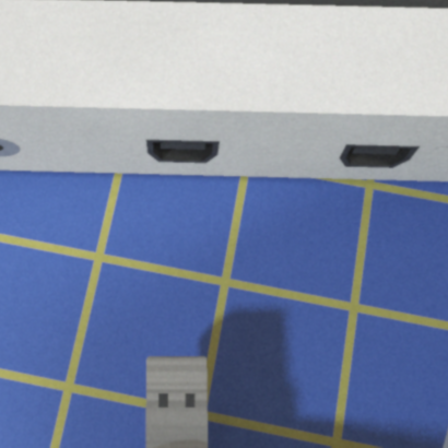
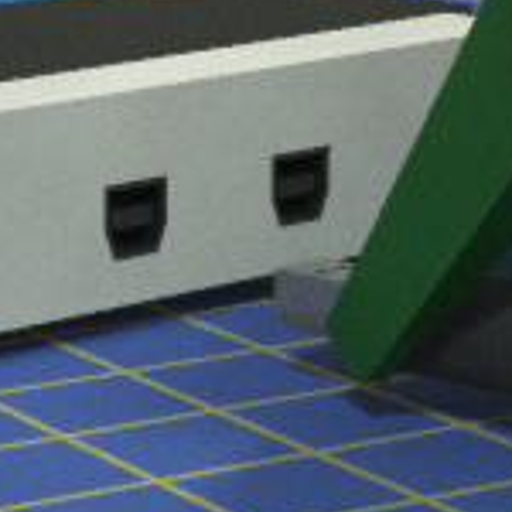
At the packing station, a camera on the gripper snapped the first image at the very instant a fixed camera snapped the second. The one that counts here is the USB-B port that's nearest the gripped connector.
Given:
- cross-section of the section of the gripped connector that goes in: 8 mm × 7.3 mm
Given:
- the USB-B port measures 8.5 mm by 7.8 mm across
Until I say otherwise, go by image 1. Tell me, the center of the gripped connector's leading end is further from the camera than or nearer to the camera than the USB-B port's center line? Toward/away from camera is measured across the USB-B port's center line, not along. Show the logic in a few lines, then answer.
Image 1: leading end at (176, 359), USB-B port at (182, 151)
Image 2: leading end at (298, 293), USB-B port at (136, 218)
Let g be the gap along the axis, d the offset away from image 1's camera, and s the offset to the right in image 1
s ≈ -0.1 mm
In image 1 it looks 28.6 mm out along the axis: 0.94 g + 0.34 d = 28.6
In image 2 it looks 4.1 mm across the axis (down is positive): 0.95 d - 0.31 s = 4.1
Solving: g = 28.9 mm, d = 4.3 mm
So: further
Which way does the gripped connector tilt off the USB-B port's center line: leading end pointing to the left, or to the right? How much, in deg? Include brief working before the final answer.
Leading end at (176, 359)
10 mm back along its center line: (176, 436)
If it were straight, that would be at (174, 436)
The difference has a component of 2.0 px to the right
At about 7.5 px/mm, that's 2.0 / 7.5 = 0.3 mm
Its tail end leans asin(0.3 / 10) = 2° that way, so its leading end points to the left
So: 2 degrees left
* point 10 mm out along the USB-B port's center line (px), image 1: (180, 218)
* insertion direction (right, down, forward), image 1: [0.03, -0.94, 0.34]
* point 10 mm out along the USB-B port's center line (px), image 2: (190, 231)
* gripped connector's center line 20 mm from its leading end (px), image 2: (426, 320)
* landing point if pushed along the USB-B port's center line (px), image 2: (135, 253)
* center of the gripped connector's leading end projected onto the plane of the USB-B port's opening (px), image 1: (181, 161)
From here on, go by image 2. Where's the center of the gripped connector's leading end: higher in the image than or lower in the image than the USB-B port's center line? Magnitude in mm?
4.1 mm lower
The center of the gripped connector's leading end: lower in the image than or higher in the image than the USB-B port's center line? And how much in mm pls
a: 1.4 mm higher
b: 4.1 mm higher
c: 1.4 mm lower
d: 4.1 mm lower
d
